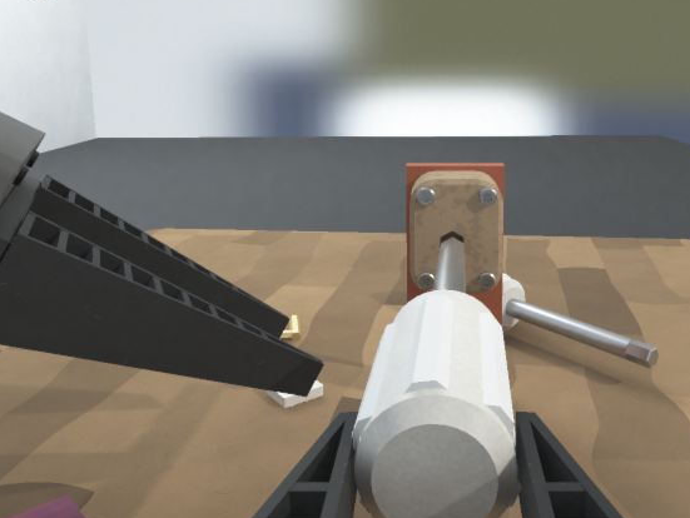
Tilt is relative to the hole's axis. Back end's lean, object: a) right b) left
b

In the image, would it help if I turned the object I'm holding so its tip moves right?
No
